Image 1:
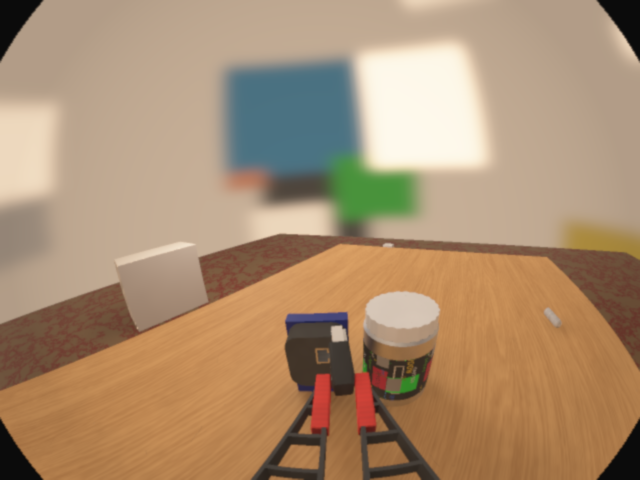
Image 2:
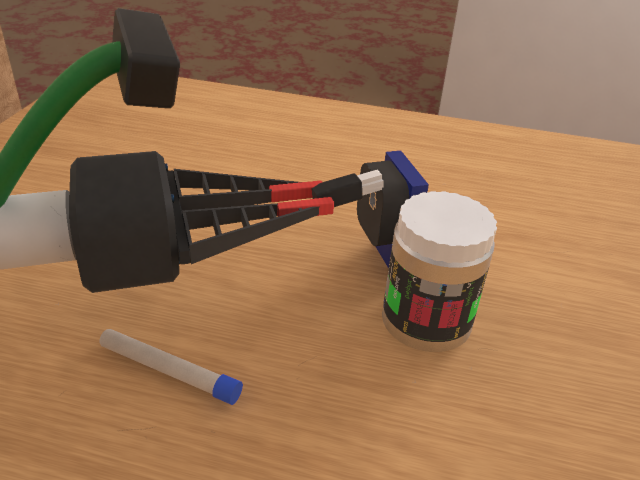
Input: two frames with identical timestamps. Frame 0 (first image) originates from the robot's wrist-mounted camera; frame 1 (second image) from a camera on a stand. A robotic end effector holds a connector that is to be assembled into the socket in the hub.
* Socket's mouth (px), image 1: (322, 356)
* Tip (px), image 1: (336, 332)
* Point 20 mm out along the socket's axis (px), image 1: (320, 375)
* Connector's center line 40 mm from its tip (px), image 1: (343, 382)
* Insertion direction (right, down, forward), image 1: [0.06, -0.21, 0.98]
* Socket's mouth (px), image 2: (372, 198)
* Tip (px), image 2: (380, 179)
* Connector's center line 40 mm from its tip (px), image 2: (322, 196)
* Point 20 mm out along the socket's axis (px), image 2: (344, 201)
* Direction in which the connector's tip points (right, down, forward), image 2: [0.93, -0.29, 0.23]
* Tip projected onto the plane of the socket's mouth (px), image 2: (381, 179)
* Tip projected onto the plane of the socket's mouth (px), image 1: (336, 331)
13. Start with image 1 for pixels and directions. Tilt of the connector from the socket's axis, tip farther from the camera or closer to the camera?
Closer
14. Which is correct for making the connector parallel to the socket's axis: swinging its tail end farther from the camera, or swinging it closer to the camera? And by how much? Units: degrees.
Closer, 8°
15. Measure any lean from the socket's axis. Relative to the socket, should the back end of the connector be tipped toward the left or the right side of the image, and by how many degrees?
Toward the left side, 5 degrees
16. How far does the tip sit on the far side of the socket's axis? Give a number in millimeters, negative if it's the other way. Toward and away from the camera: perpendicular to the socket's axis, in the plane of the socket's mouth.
-22.4
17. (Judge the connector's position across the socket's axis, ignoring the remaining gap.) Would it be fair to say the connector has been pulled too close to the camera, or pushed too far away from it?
pulled
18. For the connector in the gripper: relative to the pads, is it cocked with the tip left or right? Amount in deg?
Left, 5°
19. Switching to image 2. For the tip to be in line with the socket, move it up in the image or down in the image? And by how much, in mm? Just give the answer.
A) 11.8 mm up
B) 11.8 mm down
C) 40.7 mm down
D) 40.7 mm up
B
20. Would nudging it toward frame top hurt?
Yes
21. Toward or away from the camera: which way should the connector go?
Away from the camera
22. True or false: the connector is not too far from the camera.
True
